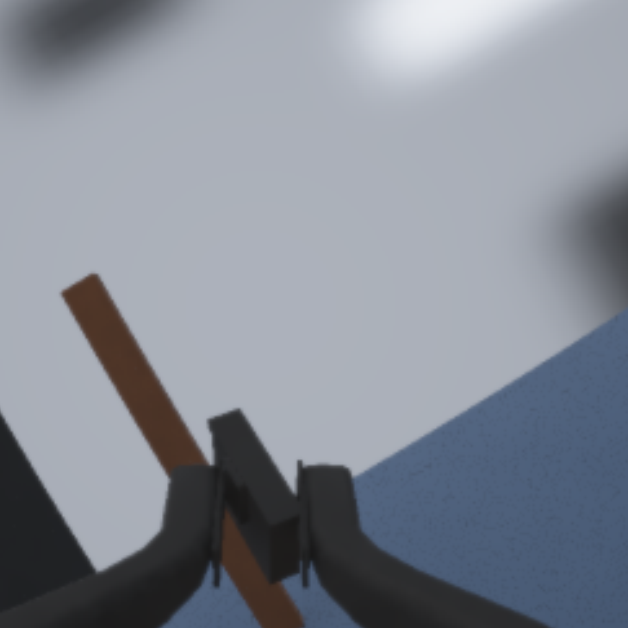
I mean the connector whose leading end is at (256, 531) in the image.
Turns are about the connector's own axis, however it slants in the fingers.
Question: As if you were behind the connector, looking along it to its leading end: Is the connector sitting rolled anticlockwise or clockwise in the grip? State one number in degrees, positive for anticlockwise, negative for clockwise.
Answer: 26

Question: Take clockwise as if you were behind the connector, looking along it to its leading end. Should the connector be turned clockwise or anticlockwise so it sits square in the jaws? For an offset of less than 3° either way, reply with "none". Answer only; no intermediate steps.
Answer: clockwise

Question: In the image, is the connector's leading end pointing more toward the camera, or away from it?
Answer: away
